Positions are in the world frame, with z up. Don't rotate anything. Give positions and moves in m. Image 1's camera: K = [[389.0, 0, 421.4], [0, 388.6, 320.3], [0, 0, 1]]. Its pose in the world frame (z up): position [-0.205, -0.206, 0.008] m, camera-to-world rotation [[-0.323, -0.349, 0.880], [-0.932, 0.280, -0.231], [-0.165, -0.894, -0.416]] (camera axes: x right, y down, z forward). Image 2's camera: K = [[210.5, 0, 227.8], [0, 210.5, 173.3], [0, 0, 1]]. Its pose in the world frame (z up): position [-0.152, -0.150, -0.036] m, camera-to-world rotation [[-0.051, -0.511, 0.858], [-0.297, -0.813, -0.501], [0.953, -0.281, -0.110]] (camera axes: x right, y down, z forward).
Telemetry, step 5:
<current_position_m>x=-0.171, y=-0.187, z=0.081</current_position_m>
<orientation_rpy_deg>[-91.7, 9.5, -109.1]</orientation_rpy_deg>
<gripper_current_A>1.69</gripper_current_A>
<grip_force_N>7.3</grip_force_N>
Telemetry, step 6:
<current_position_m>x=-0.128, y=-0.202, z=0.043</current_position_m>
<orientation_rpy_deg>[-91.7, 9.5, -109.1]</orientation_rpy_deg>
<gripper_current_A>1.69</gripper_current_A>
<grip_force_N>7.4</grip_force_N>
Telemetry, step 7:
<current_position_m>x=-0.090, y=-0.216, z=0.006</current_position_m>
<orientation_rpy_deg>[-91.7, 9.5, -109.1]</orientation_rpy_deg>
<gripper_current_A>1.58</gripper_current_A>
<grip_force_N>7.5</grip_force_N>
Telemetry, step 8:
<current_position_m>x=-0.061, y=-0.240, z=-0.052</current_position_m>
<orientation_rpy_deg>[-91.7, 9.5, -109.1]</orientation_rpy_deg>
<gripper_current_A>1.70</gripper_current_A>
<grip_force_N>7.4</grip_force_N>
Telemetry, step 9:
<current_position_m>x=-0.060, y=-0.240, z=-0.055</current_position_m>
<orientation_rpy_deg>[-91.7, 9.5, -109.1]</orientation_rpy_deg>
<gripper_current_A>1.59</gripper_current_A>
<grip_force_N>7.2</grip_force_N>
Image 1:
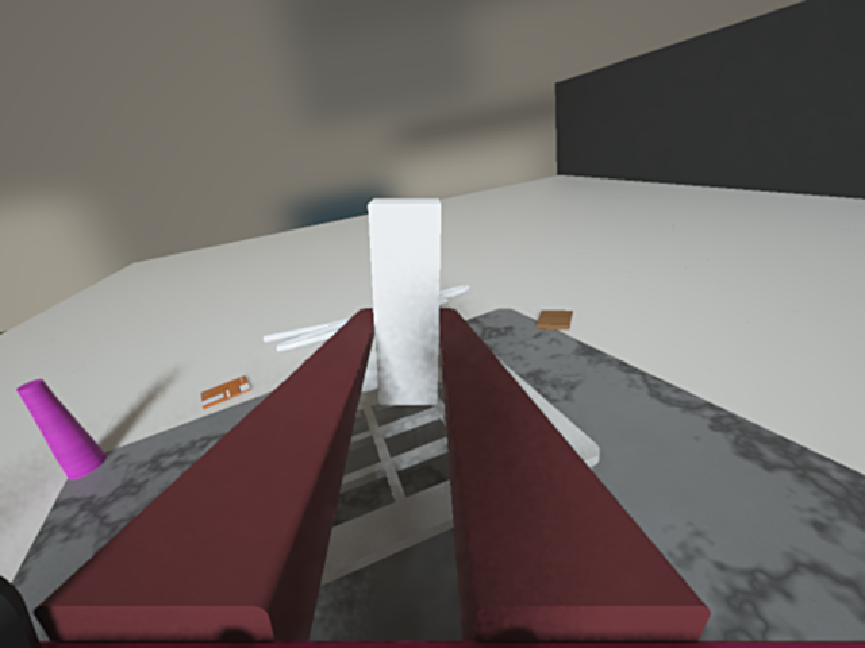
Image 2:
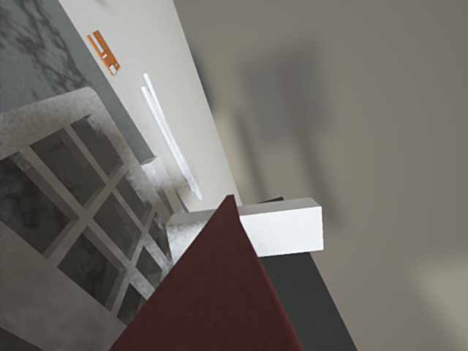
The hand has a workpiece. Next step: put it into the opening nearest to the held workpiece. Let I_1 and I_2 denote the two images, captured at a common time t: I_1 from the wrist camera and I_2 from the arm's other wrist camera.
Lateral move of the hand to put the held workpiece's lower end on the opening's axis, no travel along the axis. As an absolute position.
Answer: x=-0.060, y=-0.236, z=-0.055

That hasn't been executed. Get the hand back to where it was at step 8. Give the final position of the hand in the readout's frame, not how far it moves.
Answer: x=-0.061, y=-0.240, z=-0.052
